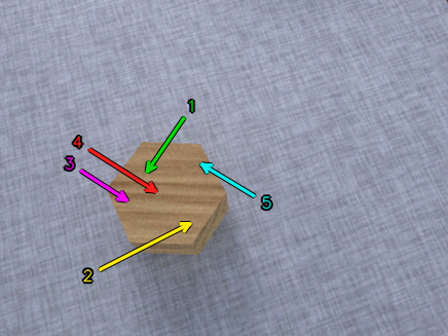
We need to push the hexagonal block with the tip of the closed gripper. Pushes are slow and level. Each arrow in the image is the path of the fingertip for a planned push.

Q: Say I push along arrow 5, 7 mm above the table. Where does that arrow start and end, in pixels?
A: From (253, 195) to (202, 164)

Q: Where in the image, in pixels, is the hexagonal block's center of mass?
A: (171, 199)

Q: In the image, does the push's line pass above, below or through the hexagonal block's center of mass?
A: Above it

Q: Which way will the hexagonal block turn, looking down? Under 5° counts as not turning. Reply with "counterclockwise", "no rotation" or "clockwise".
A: counterclockwise
